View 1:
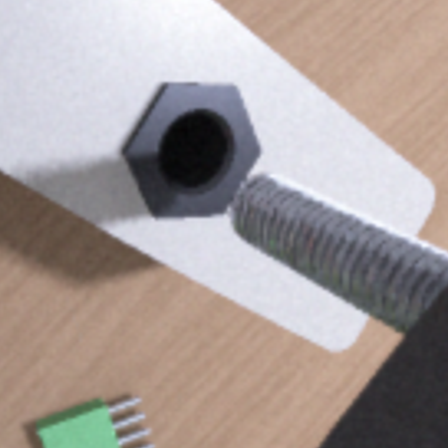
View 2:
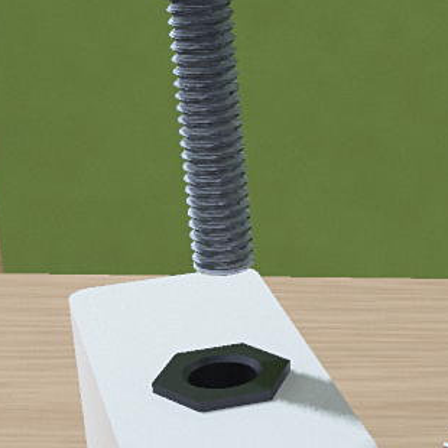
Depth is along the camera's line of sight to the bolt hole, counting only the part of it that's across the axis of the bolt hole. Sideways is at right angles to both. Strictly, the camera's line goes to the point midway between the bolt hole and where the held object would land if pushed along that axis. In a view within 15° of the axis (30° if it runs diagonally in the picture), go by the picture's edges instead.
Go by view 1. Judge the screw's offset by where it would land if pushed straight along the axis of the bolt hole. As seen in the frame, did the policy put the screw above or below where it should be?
Below

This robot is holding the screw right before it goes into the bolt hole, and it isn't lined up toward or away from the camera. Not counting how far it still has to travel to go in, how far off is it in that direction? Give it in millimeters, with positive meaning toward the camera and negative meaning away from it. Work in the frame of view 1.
-3.4 mm

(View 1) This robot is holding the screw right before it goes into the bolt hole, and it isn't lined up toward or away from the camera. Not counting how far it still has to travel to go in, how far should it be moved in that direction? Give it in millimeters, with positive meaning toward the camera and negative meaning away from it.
+3.4 mm

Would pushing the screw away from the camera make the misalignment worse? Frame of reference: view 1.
Yes
